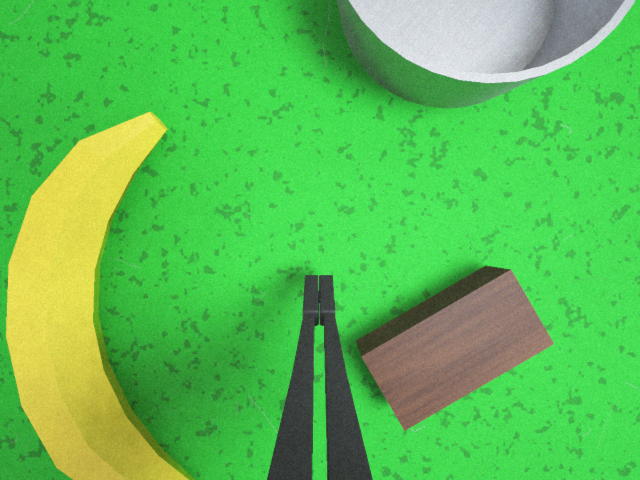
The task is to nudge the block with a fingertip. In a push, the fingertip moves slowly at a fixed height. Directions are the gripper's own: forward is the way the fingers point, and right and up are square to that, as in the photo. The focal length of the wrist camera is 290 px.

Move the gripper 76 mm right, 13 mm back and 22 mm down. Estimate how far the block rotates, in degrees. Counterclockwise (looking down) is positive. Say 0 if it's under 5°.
-18

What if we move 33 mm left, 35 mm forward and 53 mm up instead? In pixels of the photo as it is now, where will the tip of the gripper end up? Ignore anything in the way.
(248, 147)

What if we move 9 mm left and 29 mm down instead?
(302, 325)
